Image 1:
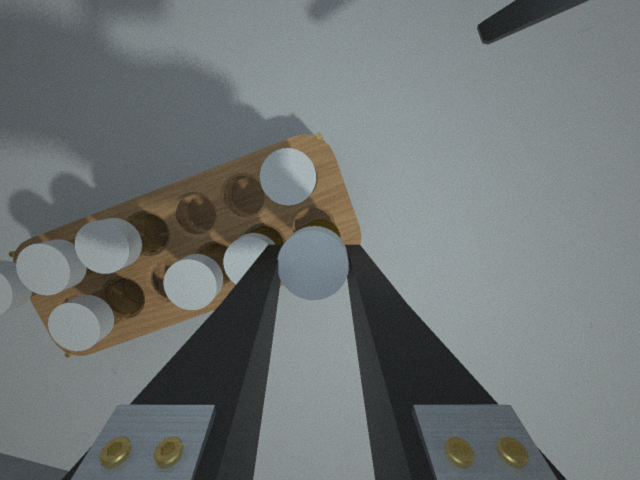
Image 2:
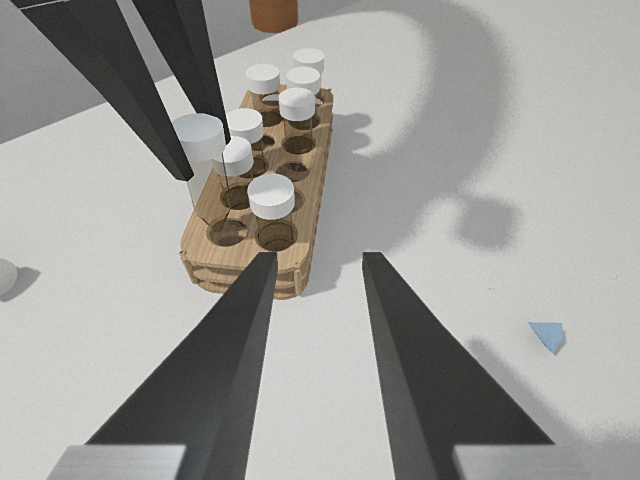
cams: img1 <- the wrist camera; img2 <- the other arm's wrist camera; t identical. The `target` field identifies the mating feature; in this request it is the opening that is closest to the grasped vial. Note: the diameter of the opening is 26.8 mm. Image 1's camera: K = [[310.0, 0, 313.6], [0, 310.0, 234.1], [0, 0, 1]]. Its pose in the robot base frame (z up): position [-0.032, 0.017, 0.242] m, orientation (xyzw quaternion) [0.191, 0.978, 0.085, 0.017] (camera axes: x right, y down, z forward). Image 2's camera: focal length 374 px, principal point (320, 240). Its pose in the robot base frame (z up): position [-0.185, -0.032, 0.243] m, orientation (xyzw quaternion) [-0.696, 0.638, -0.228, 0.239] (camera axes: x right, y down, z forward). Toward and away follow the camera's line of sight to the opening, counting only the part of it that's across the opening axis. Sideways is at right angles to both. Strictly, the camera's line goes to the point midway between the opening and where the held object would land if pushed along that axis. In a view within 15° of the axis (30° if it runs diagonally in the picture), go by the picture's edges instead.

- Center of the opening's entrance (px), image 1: (312, 228)
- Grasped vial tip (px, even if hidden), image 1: (322, 233)
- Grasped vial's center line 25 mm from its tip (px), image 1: (320, 240)
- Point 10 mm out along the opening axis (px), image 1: (312, 230)
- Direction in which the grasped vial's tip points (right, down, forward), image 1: [0.08, -0.17, 0.98]
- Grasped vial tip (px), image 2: (217, 229)
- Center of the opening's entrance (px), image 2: (228, 229)
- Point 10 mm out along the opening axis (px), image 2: (225, 220)
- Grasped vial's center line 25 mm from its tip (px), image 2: (211, 202)
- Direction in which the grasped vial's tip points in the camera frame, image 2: [-0.05, 0.67, 0.74]
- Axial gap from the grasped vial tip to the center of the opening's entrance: 6 mm
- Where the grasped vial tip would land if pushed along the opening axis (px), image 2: (219, 234)
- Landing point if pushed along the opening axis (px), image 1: (322, 231)
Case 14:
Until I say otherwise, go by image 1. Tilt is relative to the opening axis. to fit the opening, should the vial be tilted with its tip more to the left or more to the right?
left
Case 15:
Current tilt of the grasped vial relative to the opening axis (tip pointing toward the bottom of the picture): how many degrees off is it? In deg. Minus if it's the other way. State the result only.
0
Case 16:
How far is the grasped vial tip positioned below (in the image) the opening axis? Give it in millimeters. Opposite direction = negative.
3
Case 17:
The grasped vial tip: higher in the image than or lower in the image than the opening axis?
Lower
